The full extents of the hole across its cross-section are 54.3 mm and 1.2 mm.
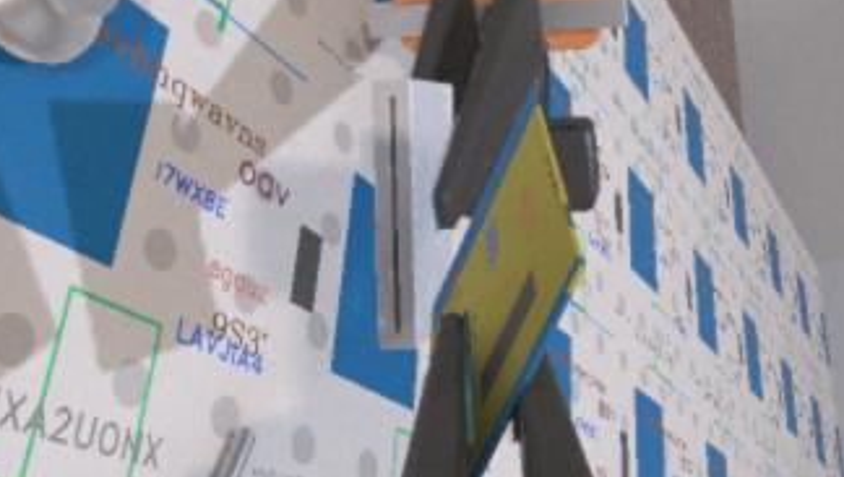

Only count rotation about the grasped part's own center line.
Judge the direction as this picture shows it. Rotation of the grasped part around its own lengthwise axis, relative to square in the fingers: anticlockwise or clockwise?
Clockwise

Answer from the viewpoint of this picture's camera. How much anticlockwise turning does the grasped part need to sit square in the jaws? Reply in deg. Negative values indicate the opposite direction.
26
